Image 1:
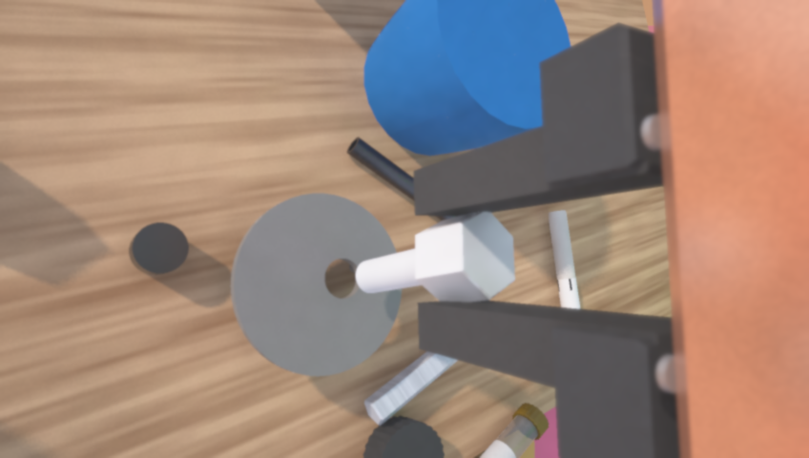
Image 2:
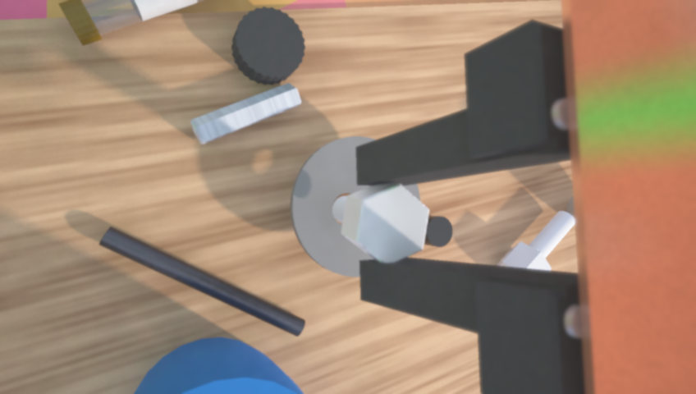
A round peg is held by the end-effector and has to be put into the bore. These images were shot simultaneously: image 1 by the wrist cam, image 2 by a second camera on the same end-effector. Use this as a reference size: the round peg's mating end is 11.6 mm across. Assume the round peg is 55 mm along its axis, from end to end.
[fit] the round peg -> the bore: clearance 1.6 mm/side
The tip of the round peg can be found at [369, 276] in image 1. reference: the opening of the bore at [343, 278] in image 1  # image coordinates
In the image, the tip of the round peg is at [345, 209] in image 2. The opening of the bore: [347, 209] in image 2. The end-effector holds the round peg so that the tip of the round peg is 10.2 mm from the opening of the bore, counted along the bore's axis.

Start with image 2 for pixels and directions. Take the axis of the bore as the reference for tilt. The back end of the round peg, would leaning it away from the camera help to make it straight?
Yes
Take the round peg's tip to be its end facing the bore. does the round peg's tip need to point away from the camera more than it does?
no
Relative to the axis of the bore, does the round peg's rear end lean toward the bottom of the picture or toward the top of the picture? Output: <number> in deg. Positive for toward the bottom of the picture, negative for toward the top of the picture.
4
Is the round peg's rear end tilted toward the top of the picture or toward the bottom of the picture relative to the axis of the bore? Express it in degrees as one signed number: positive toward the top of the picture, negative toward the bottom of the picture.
-4
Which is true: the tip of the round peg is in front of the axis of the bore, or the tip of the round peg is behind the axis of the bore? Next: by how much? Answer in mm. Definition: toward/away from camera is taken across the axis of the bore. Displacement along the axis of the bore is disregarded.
In front, 5.2 mm
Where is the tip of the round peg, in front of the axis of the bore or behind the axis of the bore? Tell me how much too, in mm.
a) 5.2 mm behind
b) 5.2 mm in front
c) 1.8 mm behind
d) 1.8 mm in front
b
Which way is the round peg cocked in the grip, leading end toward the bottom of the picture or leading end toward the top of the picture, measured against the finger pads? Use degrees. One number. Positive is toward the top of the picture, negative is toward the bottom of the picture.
7
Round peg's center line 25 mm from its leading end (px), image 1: [416, 267]
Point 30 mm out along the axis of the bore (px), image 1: [386, 274]
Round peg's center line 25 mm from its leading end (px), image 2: [363, 215]
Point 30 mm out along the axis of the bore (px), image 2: [377, 210]
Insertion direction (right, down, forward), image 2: [-0.39, 0.01, 0.92]
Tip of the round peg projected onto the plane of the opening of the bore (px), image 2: [336, 209]
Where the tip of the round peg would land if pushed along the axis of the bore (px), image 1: [355, 278]
